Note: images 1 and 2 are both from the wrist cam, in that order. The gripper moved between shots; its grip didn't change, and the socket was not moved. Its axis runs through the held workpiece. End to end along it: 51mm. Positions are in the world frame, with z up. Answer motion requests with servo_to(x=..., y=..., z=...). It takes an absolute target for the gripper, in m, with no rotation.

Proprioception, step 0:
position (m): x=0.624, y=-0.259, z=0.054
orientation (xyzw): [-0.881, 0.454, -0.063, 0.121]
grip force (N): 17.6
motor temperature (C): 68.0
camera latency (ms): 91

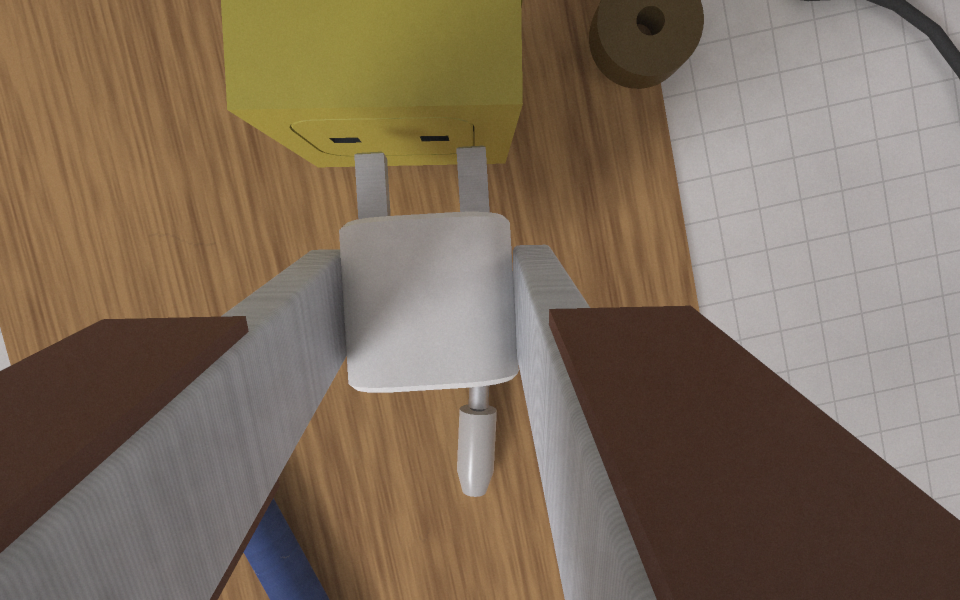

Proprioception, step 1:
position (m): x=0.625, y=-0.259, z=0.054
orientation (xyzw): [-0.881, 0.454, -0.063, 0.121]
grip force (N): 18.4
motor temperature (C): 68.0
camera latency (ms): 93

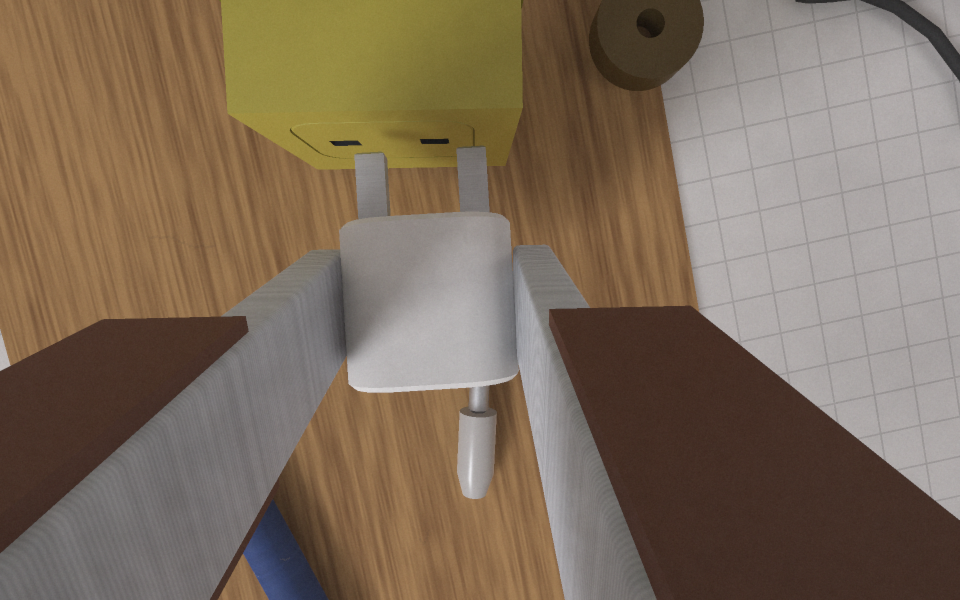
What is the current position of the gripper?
x=0.625, y=-0.259, z=0.054
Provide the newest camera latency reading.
93 ms
